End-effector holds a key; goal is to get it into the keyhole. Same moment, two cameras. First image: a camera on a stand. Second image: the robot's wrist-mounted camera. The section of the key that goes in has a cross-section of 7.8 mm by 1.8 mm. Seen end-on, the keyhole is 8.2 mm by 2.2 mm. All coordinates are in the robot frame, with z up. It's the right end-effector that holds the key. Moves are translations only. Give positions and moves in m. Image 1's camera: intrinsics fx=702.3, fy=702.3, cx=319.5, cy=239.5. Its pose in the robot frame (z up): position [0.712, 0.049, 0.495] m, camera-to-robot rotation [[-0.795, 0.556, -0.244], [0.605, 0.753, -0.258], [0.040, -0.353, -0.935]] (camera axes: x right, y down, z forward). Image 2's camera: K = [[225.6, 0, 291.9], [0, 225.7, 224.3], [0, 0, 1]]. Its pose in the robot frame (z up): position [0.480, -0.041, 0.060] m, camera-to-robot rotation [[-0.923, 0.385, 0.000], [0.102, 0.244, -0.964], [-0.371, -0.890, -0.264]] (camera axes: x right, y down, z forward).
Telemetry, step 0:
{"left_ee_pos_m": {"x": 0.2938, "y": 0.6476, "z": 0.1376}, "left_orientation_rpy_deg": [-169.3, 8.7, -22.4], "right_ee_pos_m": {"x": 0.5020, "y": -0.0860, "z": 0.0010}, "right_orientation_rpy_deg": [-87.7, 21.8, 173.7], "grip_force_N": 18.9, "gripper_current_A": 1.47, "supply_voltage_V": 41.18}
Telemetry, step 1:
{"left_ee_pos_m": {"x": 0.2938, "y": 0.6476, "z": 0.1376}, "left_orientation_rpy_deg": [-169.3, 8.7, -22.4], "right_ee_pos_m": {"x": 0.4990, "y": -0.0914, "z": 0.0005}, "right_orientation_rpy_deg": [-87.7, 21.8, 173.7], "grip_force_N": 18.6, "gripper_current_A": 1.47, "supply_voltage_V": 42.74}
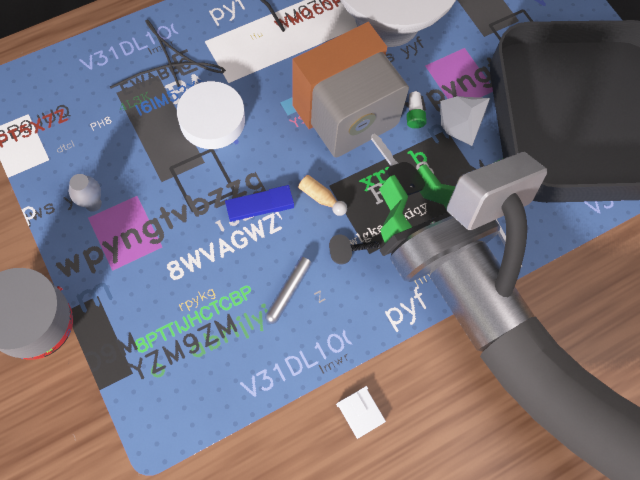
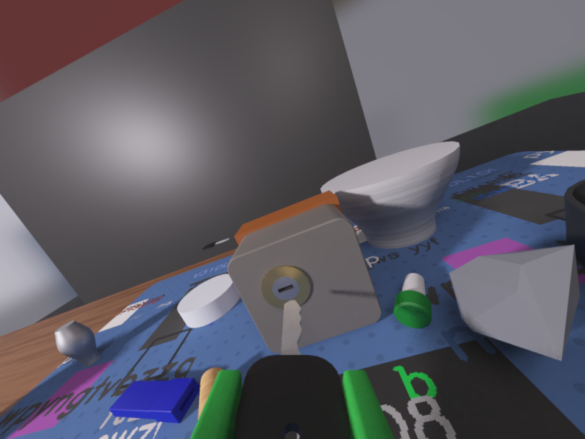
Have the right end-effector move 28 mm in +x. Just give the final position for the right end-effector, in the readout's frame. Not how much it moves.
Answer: {"x": 0.5270, "y": -0.0914, "z": 0.0005}

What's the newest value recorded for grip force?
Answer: 18.6 N
